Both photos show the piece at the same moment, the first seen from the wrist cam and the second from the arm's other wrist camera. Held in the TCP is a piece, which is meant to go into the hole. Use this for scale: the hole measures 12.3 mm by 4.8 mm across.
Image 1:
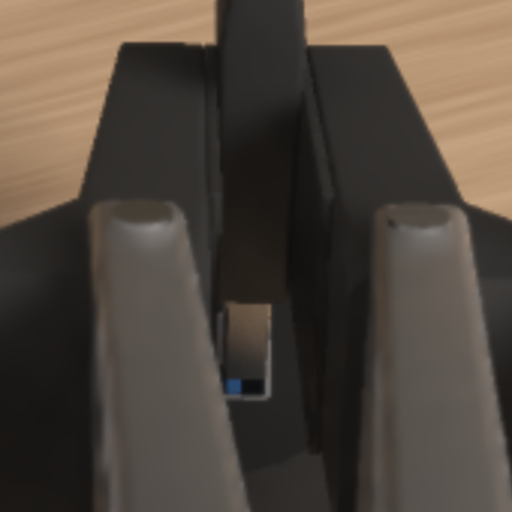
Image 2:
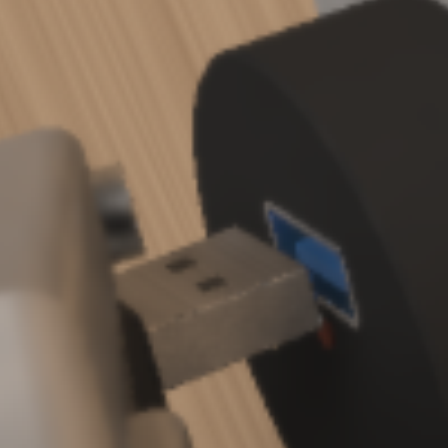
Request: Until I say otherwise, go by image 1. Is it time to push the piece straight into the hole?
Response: Yes. It's lined up and straight, so slide it straight in.
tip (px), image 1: (243, 339)
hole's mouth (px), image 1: (243, 355)
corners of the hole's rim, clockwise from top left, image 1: (221, 315), (265, 317), (265, 396), (219, 394)
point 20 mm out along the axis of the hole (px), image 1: (251, 212)
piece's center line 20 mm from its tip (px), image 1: (250, 199)
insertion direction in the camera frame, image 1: [-0.01, 0.78, 0.62]
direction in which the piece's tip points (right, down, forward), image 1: [0.00, 0.76, 0.64]
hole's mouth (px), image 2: (310, 262)
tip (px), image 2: (280, 274)
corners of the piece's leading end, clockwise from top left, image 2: (236, 224), (309, 265), (326, 327), (253, 283)
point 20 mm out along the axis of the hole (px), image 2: (38, 365)
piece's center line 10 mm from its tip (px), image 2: (147, 328)
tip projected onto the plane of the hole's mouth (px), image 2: (311, 262)
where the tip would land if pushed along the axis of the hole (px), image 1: (243, 355)
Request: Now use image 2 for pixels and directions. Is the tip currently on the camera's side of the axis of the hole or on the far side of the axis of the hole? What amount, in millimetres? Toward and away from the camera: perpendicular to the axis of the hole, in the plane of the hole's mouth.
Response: 0.1 mm to the camera's side
